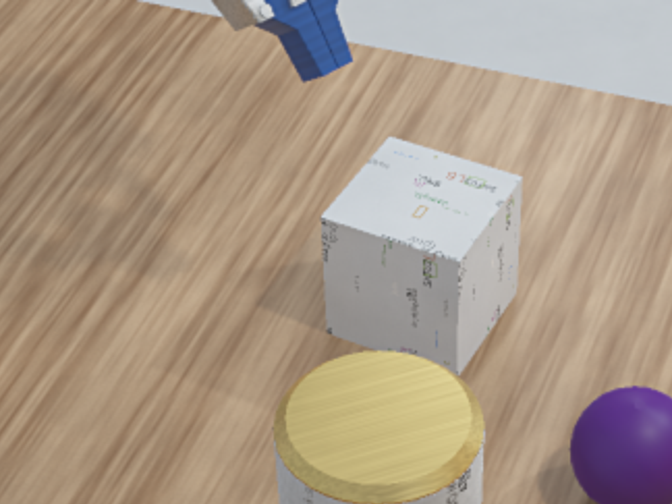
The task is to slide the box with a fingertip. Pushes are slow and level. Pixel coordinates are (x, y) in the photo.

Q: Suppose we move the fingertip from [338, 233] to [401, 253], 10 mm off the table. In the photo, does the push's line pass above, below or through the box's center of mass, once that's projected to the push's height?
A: Above it

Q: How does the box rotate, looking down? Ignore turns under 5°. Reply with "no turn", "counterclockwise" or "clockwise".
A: clockwise
